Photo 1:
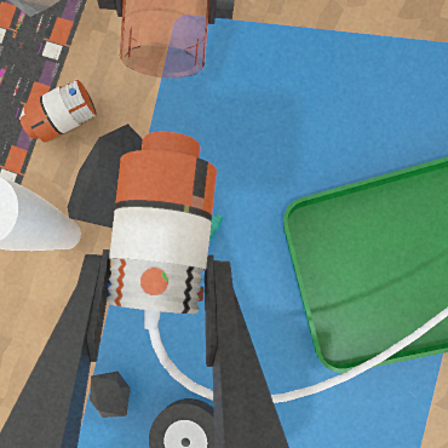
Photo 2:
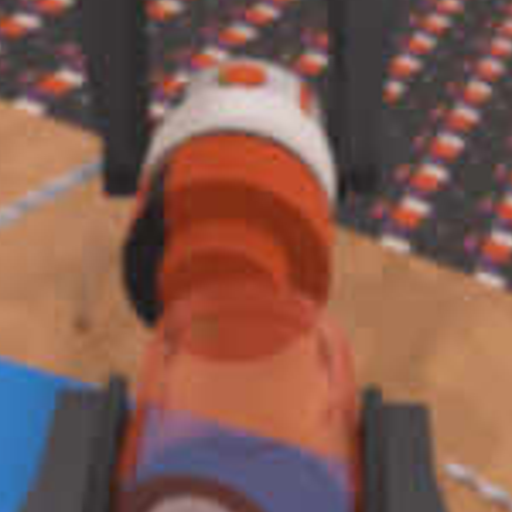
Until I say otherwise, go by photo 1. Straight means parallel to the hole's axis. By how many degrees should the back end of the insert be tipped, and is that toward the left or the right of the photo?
2°, toward the right.
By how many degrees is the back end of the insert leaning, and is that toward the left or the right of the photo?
2°, toward the left.
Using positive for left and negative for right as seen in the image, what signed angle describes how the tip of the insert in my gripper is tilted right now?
-2°
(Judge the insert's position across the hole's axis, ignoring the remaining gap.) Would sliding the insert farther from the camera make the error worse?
Yes
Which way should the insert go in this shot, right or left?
It should go left.
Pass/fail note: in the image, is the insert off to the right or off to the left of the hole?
Off to the right
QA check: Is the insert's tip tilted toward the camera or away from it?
The tip is tilted 6° away from the camera.
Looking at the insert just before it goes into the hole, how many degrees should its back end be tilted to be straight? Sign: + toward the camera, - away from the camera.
-6°
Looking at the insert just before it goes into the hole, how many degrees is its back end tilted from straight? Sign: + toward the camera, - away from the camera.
+6°
